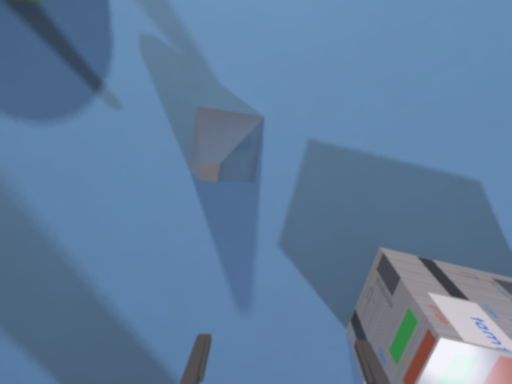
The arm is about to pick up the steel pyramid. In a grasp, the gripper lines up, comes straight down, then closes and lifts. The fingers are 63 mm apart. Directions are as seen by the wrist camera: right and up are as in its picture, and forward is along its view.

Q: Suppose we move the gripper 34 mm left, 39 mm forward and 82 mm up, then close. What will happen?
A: It's held firmly, and lifts cleanly.

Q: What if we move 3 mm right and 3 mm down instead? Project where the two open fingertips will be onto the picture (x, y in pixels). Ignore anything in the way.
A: (218, 343) and (361, 349)

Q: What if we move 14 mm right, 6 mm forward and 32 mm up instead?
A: (244, 263) and (381, 267)

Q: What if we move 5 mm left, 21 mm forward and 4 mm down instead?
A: (207, 326) and (331, 331)

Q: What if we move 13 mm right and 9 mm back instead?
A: (239, 347) and (392, 353)

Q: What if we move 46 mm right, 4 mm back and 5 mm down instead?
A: (316, 351) and (463, 357)

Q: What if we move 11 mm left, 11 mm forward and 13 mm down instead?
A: (192, 354) and (325, 359)

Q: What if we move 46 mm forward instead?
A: (222, 302) and (330, 306)

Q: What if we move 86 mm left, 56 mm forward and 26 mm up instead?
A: (83, 255) and (186, 259)
